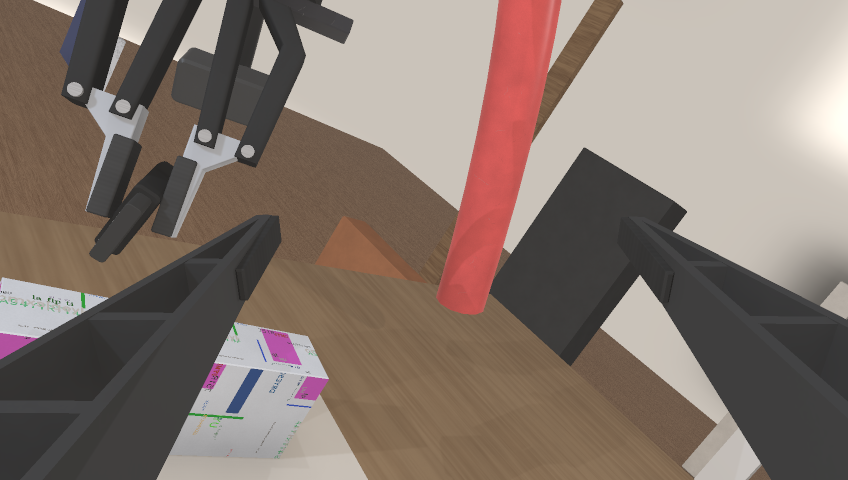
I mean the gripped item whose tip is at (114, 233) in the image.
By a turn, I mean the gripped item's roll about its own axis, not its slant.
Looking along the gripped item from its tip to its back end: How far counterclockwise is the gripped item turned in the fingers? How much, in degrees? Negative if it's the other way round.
-19
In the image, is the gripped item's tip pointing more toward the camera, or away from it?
toward
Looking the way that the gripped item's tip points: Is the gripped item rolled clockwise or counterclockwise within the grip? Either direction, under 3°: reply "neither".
counterclockwise
